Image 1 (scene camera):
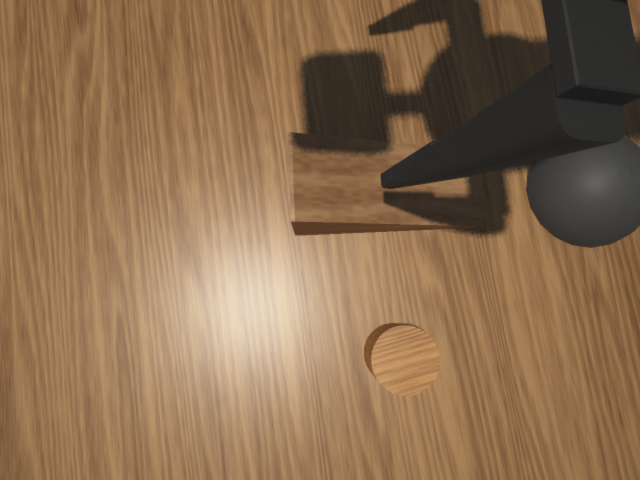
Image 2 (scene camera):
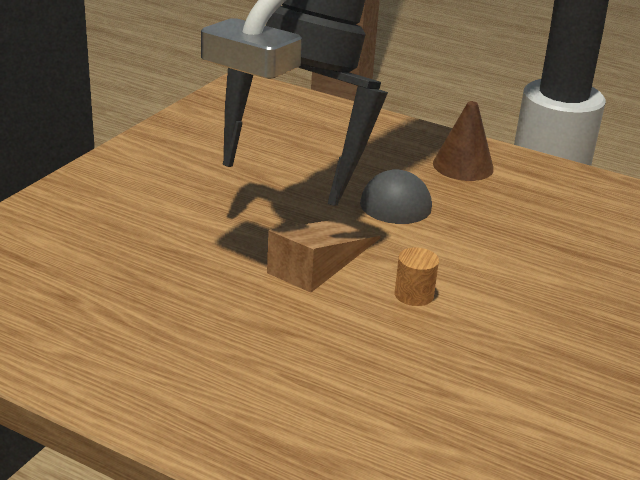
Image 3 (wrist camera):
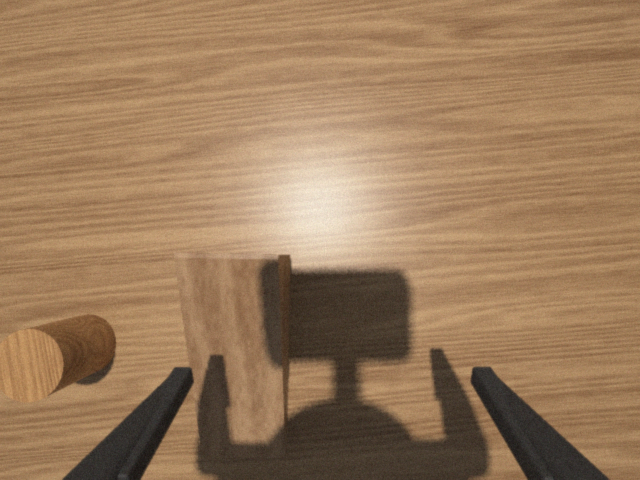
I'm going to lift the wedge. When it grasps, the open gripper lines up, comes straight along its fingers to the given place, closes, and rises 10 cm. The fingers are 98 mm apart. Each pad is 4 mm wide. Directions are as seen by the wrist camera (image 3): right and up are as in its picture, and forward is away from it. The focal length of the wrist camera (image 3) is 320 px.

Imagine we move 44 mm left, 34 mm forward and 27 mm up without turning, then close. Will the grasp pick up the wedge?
Yes

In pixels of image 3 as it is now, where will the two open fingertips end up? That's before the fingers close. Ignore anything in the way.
[127, 284] and [338, 282]

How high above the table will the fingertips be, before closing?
24 mm
